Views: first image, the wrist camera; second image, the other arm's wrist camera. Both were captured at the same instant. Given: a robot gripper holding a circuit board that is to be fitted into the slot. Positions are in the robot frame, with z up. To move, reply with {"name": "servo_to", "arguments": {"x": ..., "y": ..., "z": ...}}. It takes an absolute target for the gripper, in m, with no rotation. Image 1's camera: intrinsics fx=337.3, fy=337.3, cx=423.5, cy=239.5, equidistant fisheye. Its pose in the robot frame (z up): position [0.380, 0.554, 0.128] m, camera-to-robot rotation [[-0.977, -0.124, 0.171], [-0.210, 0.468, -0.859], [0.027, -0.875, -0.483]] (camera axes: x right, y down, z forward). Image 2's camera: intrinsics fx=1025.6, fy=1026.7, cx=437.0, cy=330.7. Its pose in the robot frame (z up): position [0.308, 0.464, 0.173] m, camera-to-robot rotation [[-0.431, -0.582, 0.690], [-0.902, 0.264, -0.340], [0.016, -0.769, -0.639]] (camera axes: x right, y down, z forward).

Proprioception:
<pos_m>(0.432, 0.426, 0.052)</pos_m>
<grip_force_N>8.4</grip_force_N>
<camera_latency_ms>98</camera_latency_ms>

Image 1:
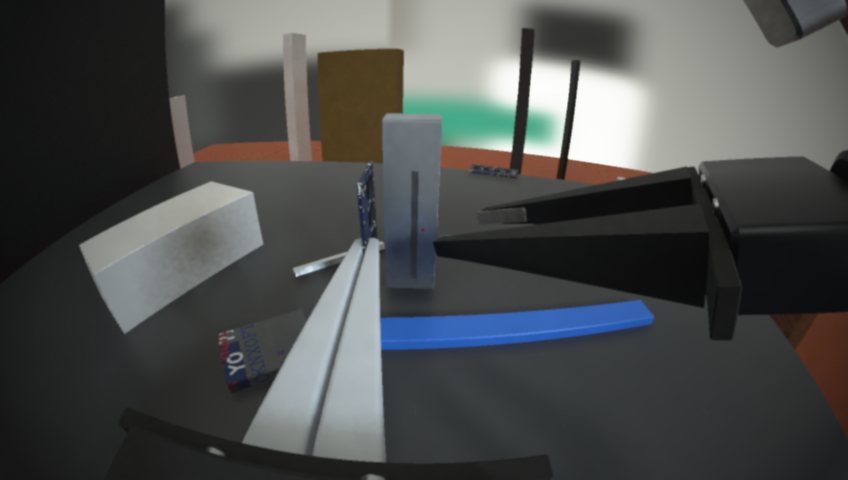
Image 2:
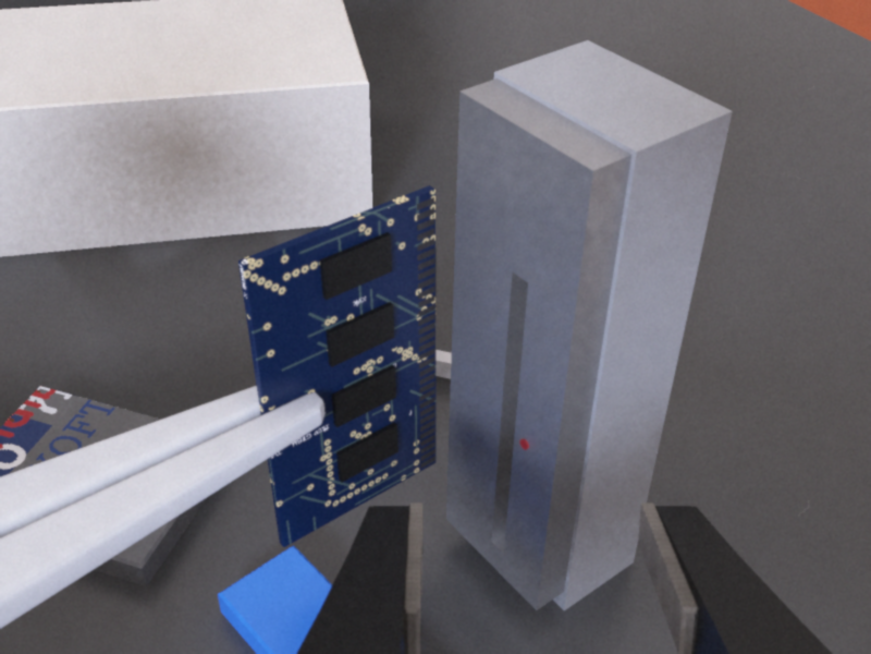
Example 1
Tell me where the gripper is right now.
(0.432, 0.426, 0.052)

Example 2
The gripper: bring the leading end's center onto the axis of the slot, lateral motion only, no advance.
{"name": "servo_to", "arguments": {"x": 0.411, "y": 0.422, "z": 0.046}}
